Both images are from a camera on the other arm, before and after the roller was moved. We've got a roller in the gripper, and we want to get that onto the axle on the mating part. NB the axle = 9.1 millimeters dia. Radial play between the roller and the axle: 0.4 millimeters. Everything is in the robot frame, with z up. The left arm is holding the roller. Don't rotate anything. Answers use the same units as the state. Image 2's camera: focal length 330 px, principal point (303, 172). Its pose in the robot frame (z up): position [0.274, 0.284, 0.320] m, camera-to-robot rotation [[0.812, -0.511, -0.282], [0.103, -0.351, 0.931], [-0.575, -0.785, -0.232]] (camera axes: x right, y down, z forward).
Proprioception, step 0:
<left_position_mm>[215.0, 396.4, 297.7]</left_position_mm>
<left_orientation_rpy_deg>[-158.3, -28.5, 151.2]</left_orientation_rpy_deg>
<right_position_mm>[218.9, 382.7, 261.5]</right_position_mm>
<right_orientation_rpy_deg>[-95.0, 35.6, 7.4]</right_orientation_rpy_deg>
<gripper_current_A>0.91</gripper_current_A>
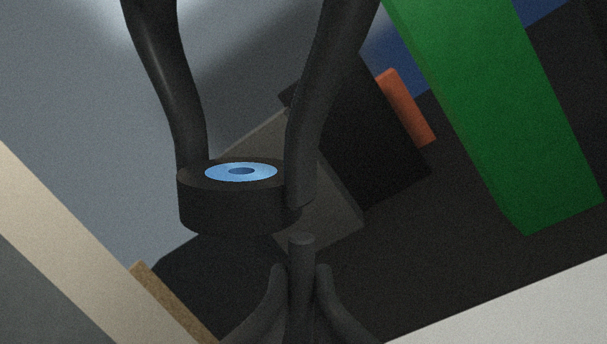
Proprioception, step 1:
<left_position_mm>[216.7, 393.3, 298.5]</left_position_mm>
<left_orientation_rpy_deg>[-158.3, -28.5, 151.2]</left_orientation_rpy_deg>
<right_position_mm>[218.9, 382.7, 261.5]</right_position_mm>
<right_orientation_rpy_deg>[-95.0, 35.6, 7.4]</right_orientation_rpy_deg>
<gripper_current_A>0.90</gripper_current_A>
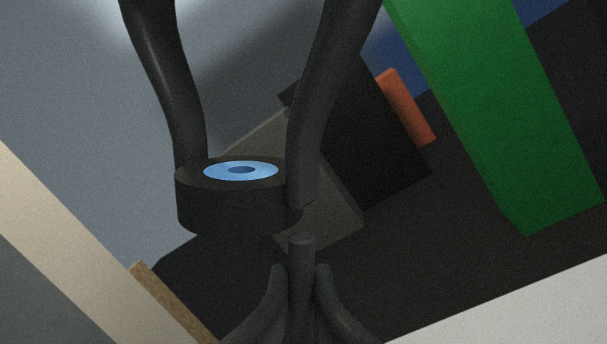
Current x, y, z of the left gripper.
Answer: [216.7, 393.3, 298.5]
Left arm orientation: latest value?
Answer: [-158.3, -28.5, 151.2]
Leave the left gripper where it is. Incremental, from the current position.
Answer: [0.0, 0.0, 0.0]
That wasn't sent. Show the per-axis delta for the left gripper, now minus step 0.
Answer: [1.7, -3.1, 0.8]
